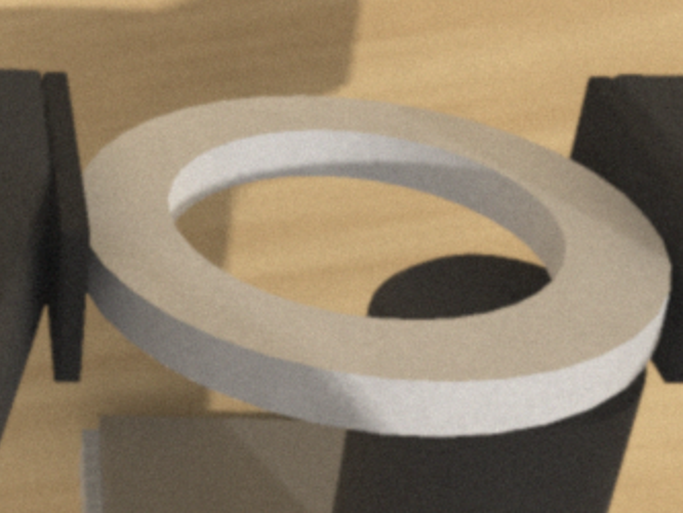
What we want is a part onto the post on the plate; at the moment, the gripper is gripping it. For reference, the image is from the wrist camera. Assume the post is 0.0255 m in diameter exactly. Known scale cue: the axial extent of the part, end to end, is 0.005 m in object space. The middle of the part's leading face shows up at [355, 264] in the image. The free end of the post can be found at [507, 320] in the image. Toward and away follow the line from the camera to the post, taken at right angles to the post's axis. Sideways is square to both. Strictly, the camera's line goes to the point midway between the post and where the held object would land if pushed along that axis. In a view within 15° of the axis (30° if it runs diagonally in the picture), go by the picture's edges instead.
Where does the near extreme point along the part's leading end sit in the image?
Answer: [307, 423]

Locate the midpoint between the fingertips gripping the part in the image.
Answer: [318, 142]

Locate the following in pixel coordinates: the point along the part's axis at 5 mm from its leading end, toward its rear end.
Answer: [362, 214]

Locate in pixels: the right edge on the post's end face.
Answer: [628, 348]

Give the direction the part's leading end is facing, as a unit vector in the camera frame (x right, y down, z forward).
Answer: [-0.02, 0.92, 0.39]

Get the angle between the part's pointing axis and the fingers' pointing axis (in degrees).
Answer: 95

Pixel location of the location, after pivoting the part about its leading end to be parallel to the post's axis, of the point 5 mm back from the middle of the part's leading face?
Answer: [363, 217]

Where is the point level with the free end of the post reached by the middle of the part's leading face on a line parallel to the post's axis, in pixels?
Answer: [342, 343]

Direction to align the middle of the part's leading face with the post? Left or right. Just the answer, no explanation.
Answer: right

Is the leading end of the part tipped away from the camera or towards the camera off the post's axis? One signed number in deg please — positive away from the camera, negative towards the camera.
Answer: -5

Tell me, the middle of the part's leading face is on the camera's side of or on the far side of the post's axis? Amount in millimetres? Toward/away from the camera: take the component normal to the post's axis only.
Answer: 9.4 mm to the camera's side

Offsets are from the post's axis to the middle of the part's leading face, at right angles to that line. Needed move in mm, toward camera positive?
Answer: -9.4 mm

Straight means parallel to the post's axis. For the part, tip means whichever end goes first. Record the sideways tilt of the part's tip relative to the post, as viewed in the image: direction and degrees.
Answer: Right, 2°

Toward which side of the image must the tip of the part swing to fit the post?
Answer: Left
